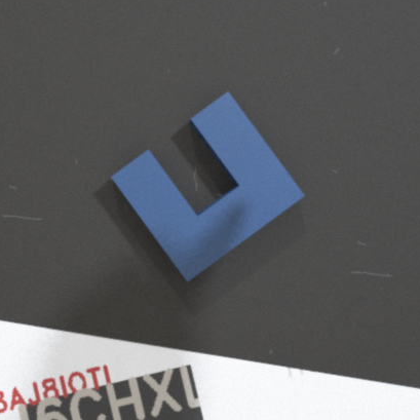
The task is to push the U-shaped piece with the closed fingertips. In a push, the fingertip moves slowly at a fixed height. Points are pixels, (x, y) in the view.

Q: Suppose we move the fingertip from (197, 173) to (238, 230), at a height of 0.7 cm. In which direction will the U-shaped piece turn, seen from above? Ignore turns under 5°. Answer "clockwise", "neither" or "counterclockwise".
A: neither
